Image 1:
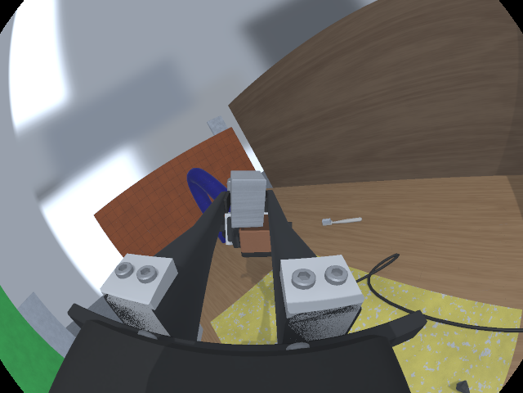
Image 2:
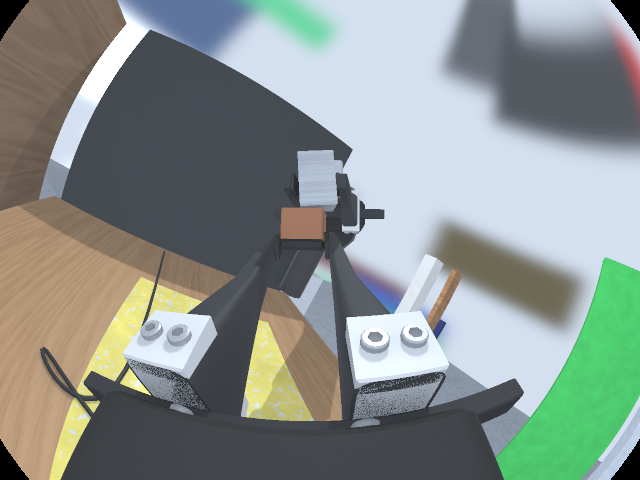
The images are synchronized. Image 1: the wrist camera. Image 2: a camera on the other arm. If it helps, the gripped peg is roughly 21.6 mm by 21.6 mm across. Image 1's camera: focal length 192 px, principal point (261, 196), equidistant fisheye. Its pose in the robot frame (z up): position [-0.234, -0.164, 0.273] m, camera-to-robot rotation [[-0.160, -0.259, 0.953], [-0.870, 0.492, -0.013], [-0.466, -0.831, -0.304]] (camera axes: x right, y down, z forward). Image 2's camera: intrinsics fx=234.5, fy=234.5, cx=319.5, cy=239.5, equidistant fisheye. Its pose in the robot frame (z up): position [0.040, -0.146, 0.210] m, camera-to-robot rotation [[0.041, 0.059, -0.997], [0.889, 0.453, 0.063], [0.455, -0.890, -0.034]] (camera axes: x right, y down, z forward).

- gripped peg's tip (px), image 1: (245, 220)
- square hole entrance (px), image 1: (257, 222)
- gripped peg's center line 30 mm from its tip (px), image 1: (247, 181)
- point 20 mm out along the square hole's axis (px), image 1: (256, 196)
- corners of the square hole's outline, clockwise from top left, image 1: (243, 215), (271, 214), (273, 229), (240, 230)
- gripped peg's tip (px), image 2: (318, 208)
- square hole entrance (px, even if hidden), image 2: (305, 211)
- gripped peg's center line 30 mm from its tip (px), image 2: (315, 163)
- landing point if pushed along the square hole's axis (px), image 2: (317, 210)
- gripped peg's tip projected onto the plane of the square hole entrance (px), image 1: (245, 221)

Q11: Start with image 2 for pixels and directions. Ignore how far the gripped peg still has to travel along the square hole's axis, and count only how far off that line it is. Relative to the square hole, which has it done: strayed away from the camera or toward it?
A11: toward

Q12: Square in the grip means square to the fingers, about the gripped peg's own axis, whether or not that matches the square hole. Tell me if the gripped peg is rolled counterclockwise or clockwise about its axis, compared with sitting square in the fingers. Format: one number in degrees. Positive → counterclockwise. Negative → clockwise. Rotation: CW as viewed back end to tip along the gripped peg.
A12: 9.6

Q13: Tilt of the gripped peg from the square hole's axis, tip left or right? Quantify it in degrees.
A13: right, 4.8 degrees

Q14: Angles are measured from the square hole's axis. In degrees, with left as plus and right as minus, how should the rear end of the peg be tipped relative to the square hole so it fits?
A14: -4.8°

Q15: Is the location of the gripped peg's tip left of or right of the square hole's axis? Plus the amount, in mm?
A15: right, 8 mm

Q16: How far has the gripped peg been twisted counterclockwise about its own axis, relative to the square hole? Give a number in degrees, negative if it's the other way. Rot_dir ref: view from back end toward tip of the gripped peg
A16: 9.6

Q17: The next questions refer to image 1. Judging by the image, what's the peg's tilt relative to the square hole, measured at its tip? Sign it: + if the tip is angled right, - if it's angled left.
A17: -4.9°

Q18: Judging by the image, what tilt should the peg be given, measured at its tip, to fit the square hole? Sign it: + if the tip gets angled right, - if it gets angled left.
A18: 4.9°

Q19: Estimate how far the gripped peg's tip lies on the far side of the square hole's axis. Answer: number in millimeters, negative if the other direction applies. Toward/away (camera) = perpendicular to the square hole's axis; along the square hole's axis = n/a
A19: 2
